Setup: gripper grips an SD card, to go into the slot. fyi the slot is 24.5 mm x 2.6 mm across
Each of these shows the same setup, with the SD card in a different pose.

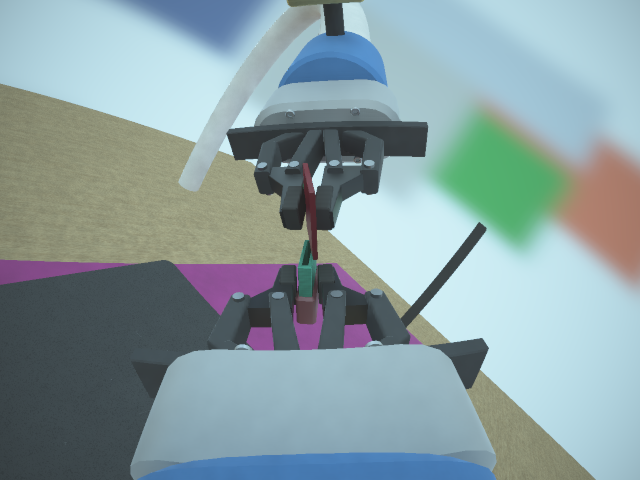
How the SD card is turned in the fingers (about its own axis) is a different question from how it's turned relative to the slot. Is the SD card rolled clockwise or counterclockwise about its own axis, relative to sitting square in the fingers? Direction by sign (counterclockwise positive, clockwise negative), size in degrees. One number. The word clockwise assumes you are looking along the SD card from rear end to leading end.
16.3
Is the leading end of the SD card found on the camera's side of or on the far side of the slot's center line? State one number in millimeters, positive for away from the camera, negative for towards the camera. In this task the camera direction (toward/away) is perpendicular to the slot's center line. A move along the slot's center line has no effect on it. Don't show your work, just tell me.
3.5
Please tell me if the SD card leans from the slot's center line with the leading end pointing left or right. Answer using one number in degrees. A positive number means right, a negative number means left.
1.9
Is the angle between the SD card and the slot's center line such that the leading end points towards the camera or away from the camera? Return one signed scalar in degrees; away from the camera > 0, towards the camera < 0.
16.5
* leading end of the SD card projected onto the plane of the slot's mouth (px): (312, 248)

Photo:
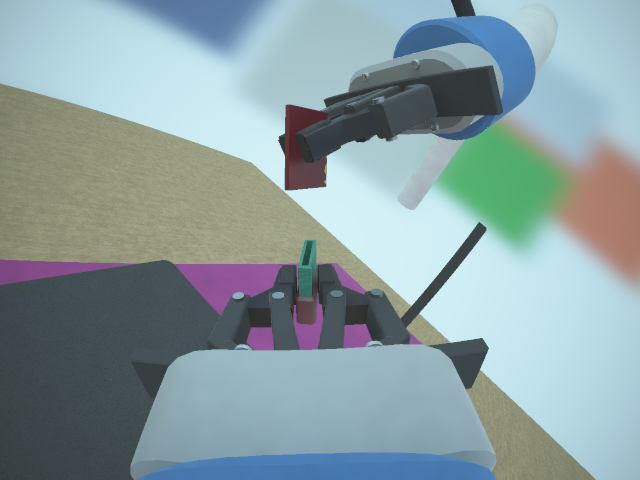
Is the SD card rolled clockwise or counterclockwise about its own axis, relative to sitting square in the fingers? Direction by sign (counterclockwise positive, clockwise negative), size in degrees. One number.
21.0
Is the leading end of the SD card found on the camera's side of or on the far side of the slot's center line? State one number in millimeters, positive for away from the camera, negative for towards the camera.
-0.1
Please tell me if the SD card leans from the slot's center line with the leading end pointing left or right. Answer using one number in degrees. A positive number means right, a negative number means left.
-1.5
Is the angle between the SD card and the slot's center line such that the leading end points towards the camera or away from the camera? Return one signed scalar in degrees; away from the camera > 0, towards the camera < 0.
-9.0
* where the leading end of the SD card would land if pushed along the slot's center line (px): (308, 252)

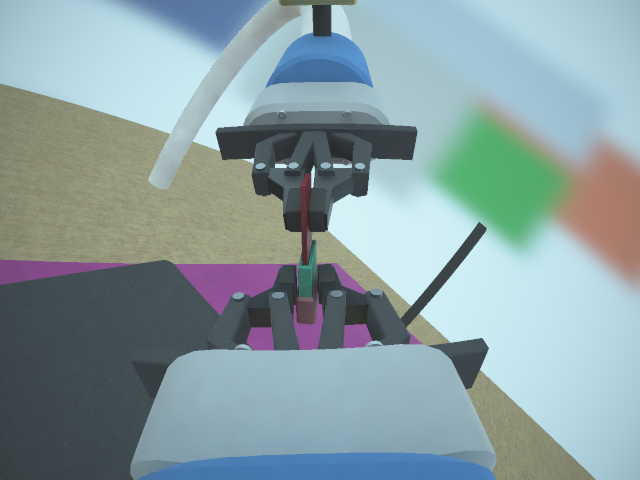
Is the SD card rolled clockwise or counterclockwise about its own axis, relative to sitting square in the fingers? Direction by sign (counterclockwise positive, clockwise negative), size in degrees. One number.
0.0
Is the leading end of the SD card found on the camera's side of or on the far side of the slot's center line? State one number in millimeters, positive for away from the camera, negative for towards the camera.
0.0
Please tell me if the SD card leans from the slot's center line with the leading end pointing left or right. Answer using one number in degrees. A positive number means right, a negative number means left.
0.0
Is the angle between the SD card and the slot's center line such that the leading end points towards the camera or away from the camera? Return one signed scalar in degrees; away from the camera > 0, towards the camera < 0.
0.0
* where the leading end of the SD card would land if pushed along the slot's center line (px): (307, 252)

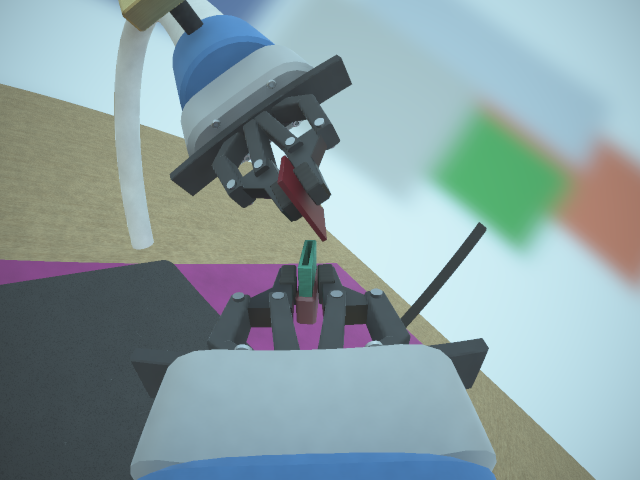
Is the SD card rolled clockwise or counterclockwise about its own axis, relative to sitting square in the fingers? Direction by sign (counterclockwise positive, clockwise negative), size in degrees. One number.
-12.4
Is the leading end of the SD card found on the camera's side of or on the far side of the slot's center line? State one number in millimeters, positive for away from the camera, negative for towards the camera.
5.8
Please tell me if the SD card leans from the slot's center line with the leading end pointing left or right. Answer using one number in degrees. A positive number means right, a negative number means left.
30.9
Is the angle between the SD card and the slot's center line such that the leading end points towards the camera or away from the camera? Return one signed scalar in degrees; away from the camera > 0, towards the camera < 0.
15.4
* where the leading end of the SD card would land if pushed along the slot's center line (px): (323, 246)

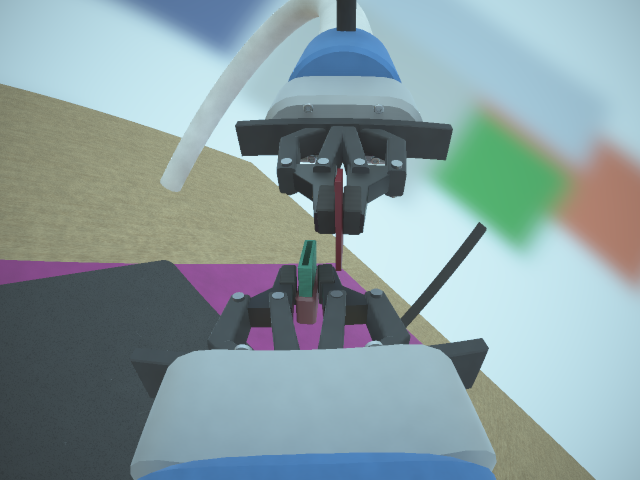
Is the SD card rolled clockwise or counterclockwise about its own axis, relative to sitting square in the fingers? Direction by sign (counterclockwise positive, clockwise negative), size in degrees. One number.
0.0
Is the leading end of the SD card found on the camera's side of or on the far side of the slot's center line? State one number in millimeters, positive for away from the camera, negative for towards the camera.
-12.8
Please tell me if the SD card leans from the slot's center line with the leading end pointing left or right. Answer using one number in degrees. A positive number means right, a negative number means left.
1.4
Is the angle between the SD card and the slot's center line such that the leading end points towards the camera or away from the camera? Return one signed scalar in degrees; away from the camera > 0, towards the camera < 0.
-0.1
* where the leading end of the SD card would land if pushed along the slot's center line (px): (339, 266)

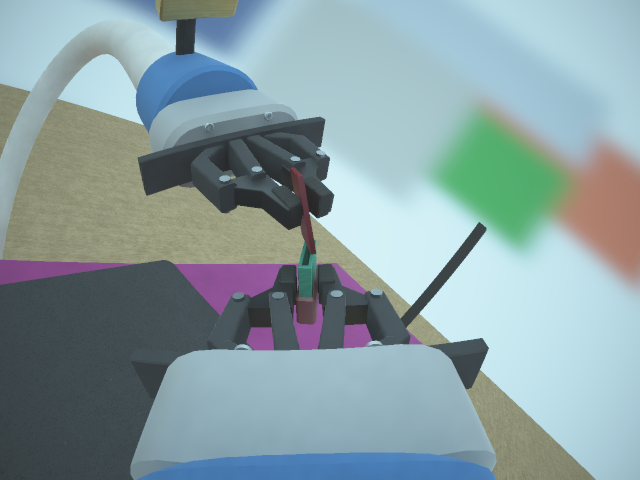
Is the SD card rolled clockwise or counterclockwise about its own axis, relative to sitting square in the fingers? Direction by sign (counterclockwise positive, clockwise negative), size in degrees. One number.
-26.2
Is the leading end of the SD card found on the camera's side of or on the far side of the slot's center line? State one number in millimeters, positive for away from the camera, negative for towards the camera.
2.4
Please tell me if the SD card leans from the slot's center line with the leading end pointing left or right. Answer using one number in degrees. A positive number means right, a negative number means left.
8.2
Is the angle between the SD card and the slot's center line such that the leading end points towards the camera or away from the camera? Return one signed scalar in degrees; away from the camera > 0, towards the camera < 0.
-1.0
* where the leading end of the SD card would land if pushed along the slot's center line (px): (308, 249)
